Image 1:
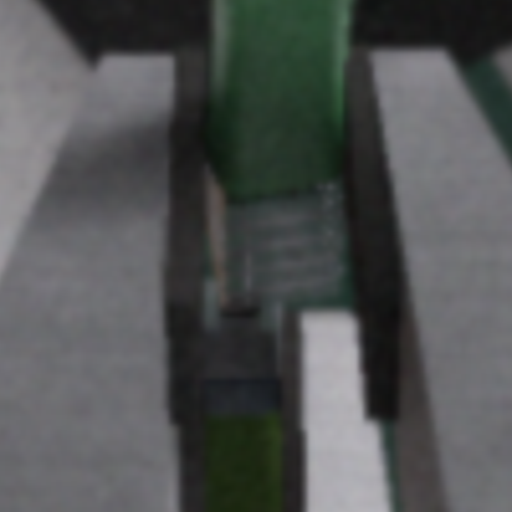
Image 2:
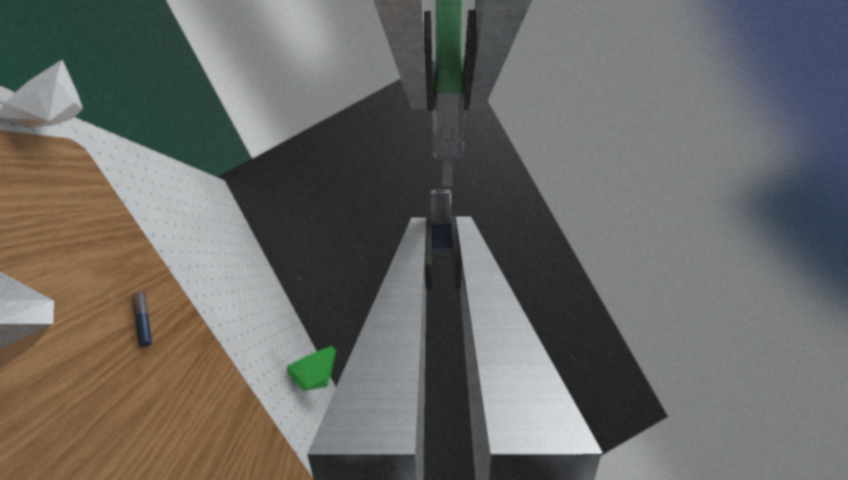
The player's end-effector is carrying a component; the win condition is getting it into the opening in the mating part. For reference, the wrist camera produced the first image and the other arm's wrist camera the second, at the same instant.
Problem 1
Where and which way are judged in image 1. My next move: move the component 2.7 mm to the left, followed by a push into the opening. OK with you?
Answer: No. Roll the component 9° clockwise, as seen from its tail end. Then make that move, and slide it straight in.

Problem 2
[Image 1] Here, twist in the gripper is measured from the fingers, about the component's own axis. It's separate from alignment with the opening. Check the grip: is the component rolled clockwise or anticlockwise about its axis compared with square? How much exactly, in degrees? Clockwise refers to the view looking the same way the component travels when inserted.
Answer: Unclear from this view: probably between 13° clockwise and 19° anticlockwise. A closer look or another angle would help.

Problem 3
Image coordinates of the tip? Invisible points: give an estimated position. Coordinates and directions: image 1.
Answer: (268, 295)

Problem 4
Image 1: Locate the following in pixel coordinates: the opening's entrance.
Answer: (239, 305)

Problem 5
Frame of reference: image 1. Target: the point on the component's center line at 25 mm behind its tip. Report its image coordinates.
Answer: (272, 190)

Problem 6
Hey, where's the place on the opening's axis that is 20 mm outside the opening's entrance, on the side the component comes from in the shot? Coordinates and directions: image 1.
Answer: (237, 219)

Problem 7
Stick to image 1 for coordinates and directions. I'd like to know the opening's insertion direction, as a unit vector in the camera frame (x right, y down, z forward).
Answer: [0.06, 0.47, 0.88]

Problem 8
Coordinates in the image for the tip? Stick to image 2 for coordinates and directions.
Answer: (447, 185)

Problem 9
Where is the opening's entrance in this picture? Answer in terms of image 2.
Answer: (440, 191)

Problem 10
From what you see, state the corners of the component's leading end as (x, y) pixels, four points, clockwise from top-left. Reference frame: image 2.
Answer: (442, 185), (452, 185), (453, 186), (443, 186)

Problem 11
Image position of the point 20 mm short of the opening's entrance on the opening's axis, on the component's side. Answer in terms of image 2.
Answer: (440, 139)

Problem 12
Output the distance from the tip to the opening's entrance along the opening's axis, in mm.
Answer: 2.2

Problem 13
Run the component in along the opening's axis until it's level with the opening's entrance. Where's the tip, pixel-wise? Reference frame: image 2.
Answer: (447, 191)

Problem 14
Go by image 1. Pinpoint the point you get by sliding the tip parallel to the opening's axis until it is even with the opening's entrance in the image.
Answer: (268, 304)

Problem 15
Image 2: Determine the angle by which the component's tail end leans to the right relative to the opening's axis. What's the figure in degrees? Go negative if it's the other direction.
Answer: 1

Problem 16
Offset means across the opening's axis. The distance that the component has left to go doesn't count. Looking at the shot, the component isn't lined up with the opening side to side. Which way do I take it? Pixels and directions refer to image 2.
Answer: Left

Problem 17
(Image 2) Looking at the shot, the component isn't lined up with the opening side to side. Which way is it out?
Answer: Right
